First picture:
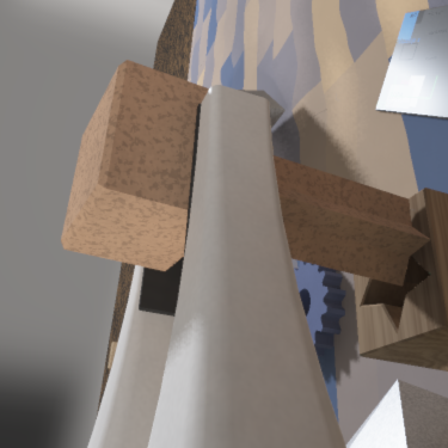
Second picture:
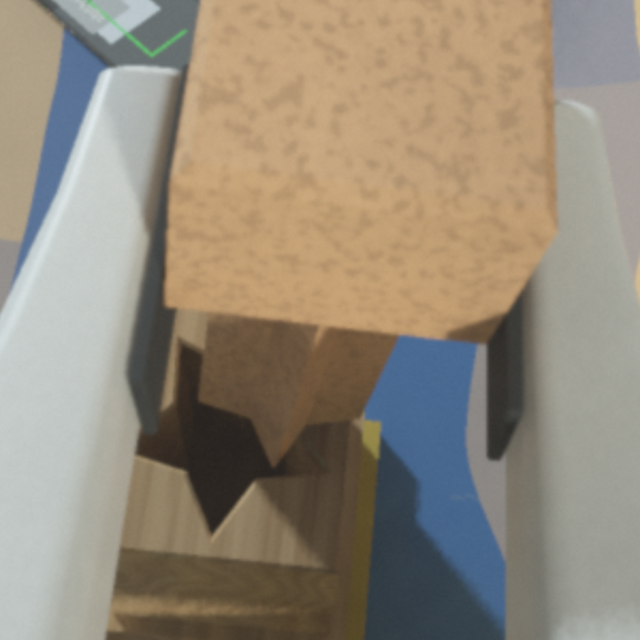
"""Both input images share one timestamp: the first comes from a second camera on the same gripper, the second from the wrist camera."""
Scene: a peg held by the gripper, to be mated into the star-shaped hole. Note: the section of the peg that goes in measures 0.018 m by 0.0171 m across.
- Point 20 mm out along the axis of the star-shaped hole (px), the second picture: (220, 355)
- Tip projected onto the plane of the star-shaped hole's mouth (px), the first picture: (403, 244)

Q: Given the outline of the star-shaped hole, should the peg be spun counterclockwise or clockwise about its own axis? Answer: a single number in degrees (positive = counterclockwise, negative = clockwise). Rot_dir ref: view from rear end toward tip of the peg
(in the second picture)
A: -1
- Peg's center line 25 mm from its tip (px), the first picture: (299, 215)
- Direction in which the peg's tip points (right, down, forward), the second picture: [-0.15, 0.52, 0.84]
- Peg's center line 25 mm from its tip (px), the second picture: (306, 297)

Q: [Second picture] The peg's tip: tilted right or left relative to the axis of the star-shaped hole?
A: Left

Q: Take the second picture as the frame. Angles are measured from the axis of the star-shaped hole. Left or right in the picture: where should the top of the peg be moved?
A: Left
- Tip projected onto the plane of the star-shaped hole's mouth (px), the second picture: (281, 391)

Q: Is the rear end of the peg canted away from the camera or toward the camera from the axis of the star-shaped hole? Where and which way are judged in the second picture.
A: Toward

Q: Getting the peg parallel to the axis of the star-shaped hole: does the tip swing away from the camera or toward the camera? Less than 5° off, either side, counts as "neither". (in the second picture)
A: neither
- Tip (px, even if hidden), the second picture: (281, 388)
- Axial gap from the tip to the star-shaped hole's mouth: 0.0009 m

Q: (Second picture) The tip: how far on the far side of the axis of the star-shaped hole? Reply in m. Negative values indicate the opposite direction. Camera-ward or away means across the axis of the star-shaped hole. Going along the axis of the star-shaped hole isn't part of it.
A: 0.0037
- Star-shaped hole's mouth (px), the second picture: (228, 427)
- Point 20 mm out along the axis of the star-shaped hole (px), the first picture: (306, 255)
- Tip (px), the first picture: (399, 243)
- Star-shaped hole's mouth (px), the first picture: (390, 274)
